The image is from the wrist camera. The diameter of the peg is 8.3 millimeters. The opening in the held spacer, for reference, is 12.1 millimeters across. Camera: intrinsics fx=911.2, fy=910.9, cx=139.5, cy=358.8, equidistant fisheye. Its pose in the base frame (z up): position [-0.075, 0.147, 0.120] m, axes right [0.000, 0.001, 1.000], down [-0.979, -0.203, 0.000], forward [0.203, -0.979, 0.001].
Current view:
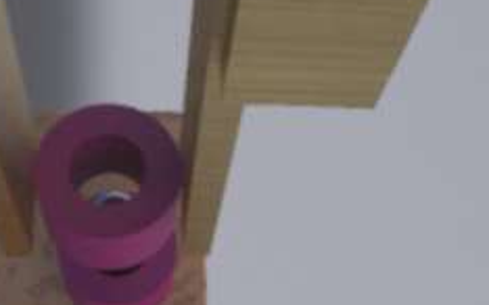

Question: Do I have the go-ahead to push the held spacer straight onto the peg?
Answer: Yes. It's lined up and straight, so push it straight on.
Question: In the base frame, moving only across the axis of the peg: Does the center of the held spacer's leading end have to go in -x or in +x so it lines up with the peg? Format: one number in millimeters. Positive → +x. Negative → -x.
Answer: -0.7
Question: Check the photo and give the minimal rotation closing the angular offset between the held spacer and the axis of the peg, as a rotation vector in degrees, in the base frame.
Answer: [0, 0, 0]
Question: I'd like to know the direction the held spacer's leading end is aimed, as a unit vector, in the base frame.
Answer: [0.00, -1.00, 0.00]
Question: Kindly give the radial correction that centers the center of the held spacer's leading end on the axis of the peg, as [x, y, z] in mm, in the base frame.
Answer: [-0.7, 0.0, 0.7]
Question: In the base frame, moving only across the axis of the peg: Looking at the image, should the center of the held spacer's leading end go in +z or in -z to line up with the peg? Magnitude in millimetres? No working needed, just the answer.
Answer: +z, 0.7 mm
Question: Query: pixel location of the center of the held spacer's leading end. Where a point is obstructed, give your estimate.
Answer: (110, 206)
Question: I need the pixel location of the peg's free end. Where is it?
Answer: (114, 212)
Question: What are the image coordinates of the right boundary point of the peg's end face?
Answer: (132, 210)
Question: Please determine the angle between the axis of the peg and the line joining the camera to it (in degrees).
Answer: 21°
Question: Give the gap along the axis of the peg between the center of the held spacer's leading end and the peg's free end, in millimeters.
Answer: 1.0 mm
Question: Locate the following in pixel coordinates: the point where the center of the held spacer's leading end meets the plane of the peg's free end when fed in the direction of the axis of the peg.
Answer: (110, 208)
